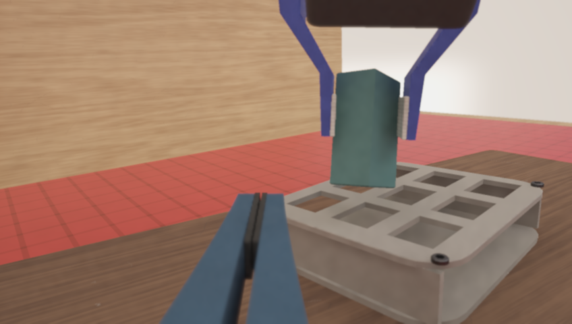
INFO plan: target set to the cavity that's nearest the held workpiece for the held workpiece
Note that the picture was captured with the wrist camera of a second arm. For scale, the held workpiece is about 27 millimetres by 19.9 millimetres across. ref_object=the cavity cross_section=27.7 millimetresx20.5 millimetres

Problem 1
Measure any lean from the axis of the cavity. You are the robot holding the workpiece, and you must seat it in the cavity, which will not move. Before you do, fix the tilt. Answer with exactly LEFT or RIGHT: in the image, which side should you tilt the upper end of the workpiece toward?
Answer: LEFT
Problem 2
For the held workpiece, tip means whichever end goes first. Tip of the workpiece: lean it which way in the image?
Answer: Right
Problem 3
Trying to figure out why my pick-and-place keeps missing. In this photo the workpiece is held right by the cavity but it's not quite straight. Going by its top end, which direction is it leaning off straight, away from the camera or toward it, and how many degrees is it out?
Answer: Away from the camera, 16.9°
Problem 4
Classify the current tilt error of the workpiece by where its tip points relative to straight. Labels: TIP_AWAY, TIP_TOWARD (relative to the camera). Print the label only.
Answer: TIP_TOWARD
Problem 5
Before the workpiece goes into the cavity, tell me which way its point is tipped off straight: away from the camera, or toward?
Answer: Toward
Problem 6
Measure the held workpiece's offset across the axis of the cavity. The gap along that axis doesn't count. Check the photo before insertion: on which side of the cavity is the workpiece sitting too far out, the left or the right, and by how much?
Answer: The left, 1.4 mm
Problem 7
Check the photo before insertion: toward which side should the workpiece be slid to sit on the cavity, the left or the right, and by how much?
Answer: The right, 1.4 mm
